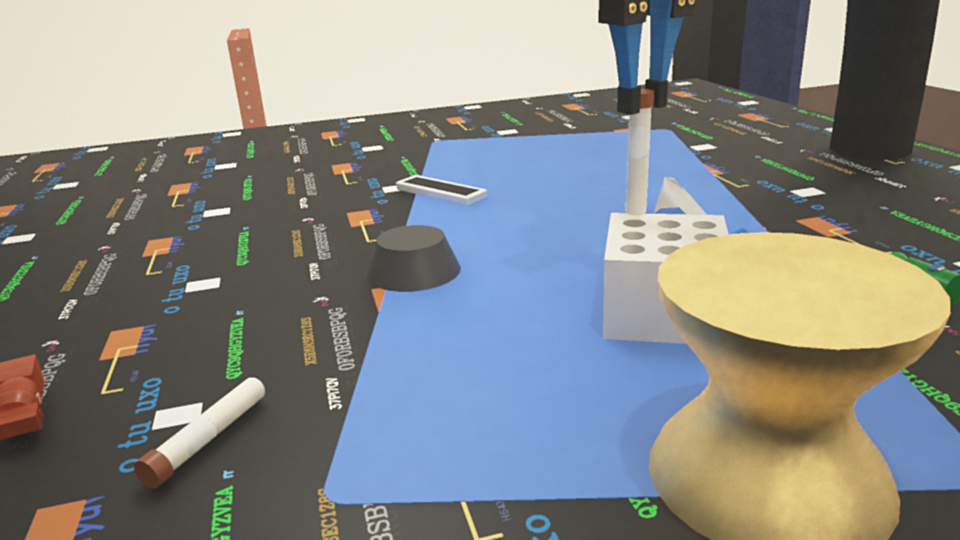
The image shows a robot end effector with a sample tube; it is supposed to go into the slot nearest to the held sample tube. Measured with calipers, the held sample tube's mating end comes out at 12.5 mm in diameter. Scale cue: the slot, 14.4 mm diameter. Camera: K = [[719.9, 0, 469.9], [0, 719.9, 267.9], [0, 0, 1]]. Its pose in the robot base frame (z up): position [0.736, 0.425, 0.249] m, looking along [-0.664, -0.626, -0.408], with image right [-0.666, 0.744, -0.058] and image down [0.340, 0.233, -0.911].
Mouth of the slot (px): (634, 223)
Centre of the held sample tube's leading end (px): (635, 212)
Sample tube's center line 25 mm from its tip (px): (637, 173)
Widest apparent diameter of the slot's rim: 23 px
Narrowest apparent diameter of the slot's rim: 8 px
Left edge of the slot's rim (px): (622, 223)
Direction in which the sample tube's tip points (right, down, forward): [0.05, 0.91, 0.41]
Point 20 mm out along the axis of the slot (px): (635, 192)
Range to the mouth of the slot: 46.3 cm

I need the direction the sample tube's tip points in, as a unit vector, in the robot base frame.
[0.00, -0.01, -1.00]

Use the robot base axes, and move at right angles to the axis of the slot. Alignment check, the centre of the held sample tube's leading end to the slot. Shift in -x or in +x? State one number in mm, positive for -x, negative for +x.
-0.4

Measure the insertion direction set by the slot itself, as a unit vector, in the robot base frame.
[0.00, 0.00, -1.00]

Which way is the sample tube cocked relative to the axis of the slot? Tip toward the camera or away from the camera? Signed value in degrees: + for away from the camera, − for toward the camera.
0

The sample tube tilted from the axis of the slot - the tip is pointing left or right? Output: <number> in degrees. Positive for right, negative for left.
0

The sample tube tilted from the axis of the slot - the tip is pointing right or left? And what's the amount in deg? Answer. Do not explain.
0°
